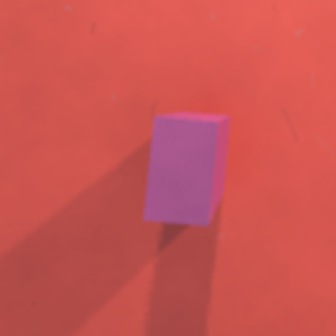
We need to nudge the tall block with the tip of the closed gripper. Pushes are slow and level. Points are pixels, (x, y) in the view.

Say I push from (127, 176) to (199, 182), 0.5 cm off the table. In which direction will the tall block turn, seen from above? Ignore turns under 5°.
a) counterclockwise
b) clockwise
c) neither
a
